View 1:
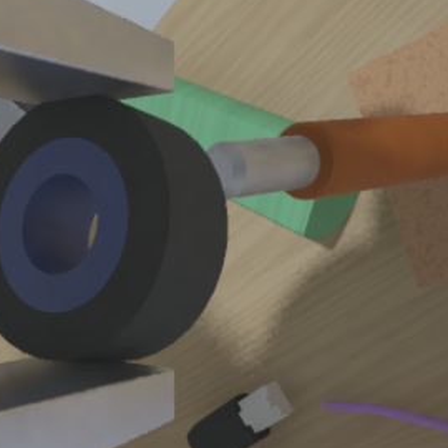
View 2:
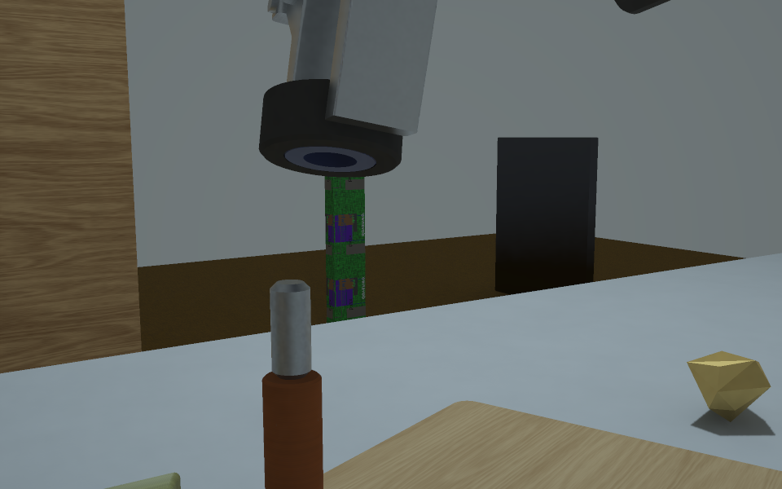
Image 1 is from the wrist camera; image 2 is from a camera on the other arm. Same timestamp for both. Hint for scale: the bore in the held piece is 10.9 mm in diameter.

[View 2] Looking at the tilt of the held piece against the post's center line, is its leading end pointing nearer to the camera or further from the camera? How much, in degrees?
17° nearer
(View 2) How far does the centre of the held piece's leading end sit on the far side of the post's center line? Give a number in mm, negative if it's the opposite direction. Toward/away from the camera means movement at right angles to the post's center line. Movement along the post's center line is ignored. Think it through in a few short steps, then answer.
View 2: leading end at (330, 160), post at (289, 281)
View 1: leading end at (123, 237), post at (217, 171)
Let g be the gap along the axis, d the offset away from view 2's camera, and s the offset to the right in view 2
s ≈ 8.7 mm
In view 2 it looks 24.4 mm out along the axis: 0.98 g + 0.19 d - 0.01 s = 24.4
In view 1 it looks 6.4 mm across the axis (down is positive): -0.95 d + 0.31 s = 6.4
Solving: g = 25.7 mm, d = -3.9 mm
Final answer: -3.9
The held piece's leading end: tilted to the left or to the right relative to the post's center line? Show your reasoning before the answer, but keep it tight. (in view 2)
Leading end at (330, 160)
10 mm back along its center line: (333, 112)
If it were straight, that would be at (329, 109)
The difference has a component of 4.6 px to the right
At about 4.95 px/mm, that's 4.6 / 4.95 = 0.9 mm
Its back end leans asin(0.9 / 10) = 5° that way, so its leading end points to the left
Final answer: Left
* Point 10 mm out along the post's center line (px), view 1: (168, 177)
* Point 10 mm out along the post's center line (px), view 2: (288, 234)
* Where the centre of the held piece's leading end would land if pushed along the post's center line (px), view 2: (331, 284)
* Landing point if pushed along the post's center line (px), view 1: (261, 213)
